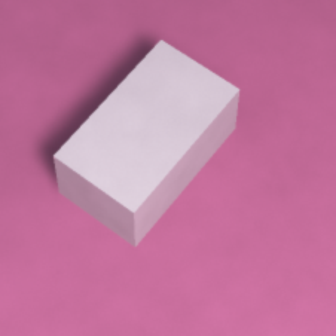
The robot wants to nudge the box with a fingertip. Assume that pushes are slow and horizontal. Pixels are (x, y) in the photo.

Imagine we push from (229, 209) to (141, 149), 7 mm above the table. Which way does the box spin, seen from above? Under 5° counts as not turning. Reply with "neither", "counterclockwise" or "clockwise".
neither
